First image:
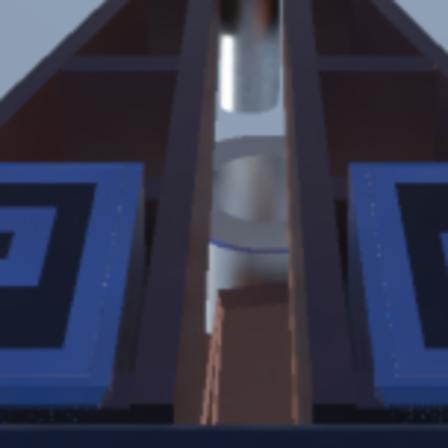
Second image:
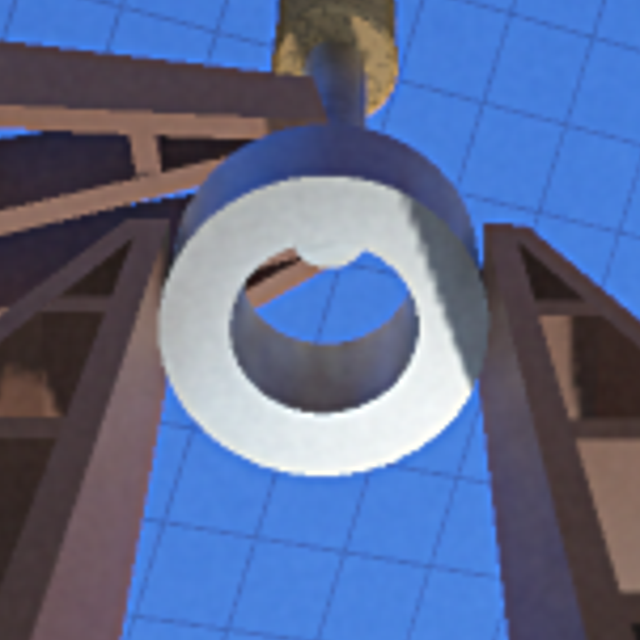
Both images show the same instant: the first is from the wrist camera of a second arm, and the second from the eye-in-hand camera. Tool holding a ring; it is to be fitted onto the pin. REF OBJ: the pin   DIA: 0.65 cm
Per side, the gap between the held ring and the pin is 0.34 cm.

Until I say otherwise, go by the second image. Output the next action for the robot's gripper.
It's lined up and straight, so guide it straight on.
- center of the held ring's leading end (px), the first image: (267, 187)
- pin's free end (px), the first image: (249, 99)
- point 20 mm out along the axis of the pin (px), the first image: (247, 274)
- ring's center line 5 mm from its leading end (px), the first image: (266, 230)
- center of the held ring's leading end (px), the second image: (326, 264)
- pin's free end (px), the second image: (329, 231)
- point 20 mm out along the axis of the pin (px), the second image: (325, 357)
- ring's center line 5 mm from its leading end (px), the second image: (325, 295)
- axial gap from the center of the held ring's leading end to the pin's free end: 10.0 mm
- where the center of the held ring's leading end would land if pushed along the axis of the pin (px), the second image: (328, 207)
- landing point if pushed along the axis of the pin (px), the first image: (268, 98)
